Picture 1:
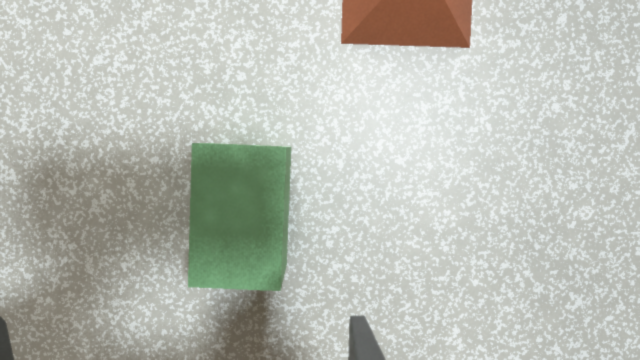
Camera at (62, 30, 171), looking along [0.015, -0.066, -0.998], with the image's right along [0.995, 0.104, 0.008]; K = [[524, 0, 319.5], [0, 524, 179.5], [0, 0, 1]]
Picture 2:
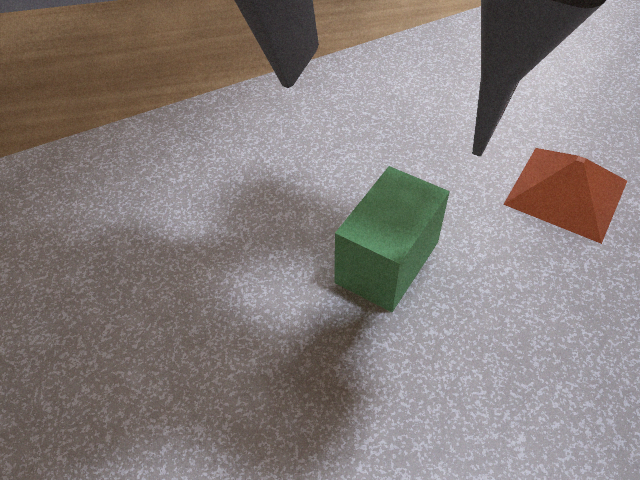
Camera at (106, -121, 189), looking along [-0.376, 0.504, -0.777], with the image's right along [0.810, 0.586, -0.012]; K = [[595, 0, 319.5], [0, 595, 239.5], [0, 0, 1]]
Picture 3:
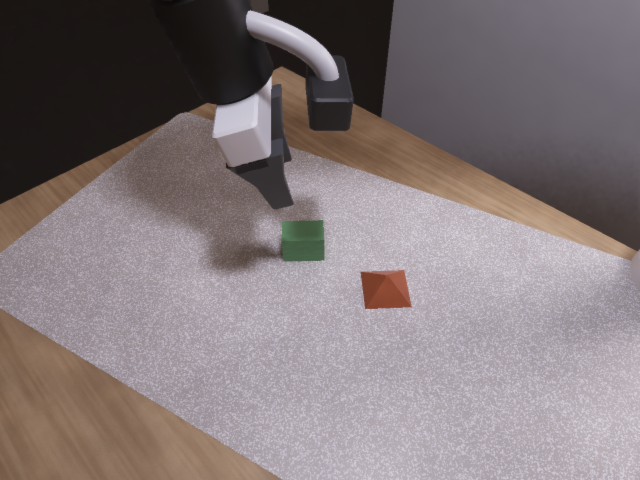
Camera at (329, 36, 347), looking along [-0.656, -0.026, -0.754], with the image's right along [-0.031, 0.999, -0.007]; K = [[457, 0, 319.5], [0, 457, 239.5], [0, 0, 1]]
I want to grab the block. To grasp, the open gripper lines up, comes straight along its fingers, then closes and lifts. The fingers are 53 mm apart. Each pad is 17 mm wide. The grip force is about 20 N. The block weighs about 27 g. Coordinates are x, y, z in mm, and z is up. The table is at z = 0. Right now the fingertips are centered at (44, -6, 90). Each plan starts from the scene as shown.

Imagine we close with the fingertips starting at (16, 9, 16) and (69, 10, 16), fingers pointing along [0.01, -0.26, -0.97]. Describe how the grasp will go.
It's held firmly, and lifts cleanly.

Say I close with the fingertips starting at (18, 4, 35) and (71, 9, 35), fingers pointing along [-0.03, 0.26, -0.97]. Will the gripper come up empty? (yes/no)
yes

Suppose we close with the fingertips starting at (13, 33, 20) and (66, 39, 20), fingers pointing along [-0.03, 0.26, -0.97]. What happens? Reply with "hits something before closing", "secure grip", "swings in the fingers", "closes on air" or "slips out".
secure grip

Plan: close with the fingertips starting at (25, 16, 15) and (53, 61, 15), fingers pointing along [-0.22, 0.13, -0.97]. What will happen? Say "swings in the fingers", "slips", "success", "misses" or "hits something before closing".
hits something before closing

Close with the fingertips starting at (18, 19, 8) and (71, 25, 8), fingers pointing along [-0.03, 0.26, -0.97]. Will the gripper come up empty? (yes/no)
no

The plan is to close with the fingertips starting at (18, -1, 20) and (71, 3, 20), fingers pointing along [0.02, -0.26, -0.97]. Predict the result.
It's held firmly, and lifts cleanly.
